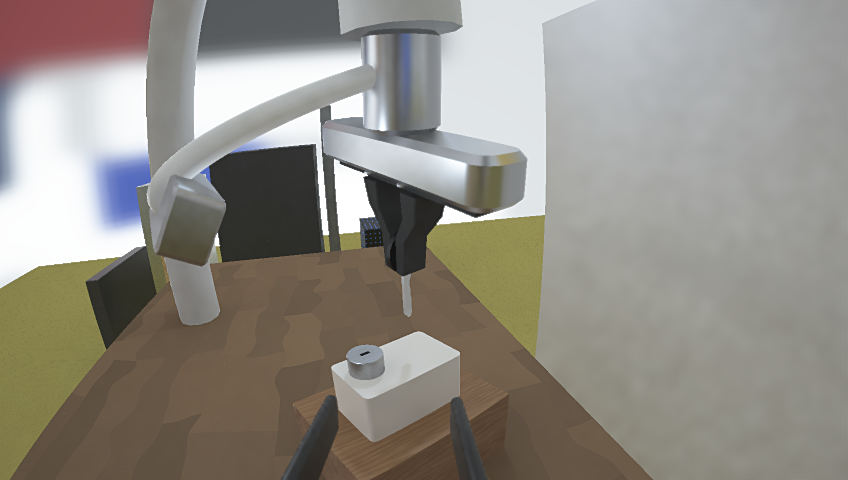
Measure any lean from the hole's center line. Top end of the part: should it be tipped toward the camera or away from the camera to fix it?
away
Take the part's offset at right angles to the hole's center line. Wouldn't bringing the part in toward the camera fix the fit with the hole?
Yes
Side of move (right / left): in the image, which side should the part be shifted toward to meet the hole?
Left
